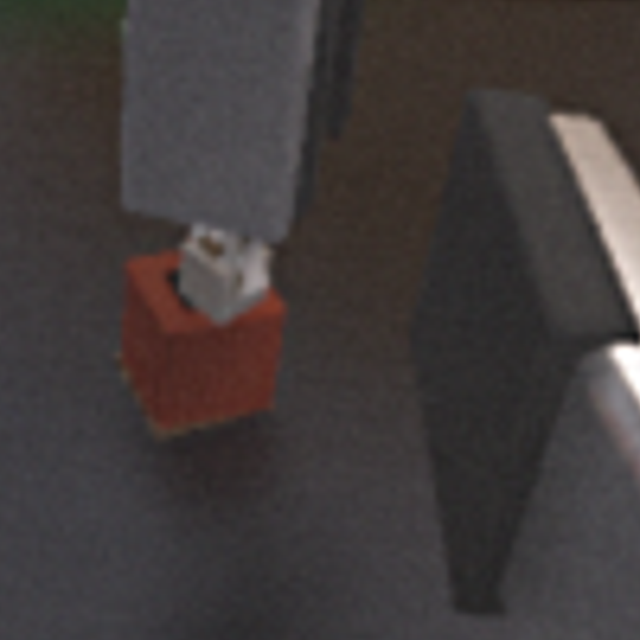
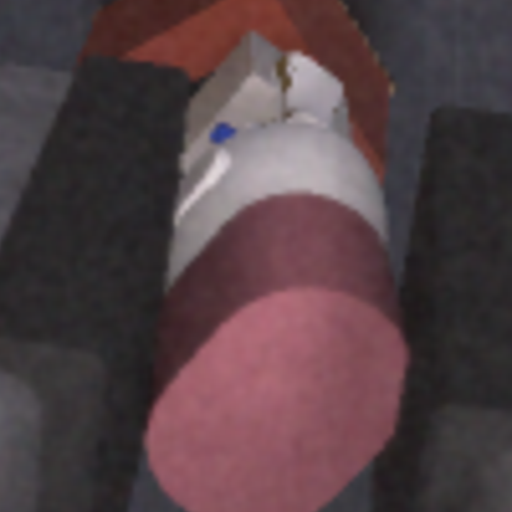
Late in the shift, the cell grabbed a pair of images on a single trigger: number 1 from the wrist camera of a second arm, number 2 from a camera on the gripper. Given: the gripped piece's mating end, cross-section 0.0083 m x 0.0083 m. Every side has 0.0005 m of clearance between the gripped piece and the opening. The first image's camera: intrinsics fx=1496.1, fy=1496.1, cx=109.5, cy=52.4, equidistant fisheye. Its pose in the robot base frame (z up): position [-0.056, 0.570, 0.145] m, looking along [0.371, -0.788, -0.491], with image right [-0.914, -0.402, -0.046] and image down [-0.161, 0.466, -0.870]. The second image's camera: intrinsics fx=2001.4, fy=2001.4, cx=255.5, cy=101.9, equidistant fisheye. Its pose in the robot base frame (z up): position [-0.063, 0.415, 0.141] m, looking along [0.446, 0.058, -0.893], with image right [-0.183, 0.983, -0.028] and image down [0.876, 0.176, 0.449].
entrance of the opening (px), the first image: (204, 286)
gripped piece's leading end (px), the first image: (222, 296)
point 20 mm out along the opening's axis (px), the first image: (217, 161)
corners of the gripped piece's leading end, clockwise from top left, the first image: (180, 293), (224, 269), (263, 300), (219, 325)
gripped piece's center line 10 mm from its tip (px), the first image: (227, 240)
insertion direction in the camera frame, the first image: [-0.05, 0.88, 0.46]
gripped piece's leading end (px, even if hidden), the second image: (260, 106)
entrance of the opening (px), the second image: (222, 138)
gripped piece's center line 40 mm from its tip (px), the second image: (279, 402)
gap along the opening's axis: 0.7 mm
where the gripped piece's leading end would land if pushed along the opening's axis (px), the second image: (261, 102)
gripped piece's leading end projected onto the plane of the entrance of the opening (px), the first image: (221, 301)

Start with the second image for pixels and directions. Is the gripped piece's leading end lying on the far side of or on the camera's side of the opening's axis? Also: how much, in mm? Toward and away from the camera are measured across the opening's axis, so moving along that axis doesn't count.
camera's side, 3.3 mm

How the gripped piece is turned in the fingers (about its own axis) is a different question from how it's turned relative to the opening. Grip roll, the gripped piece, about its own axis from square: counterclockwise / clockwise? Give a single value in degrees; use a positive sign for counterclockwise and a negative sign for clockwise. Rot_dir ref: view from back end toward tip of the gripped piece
-31

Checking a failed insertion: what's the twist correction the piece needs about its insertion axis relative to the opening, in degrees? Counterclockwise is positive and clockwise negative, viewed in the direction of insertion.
-20°

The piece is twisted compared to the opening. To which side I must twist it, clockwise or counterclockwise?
Clockwise

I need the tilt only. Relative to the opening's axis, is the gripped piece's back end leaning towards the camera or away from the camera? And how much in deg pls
towards, 1 degree

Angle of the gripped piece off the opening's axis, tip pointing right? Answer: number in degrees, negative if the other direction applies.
-6

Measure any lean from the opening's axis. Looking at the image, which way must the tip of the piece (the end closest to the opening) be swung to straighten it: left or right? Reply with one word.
right

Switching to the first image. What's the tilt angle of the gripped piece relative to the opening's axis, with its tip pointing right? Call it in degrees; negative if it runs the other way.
1
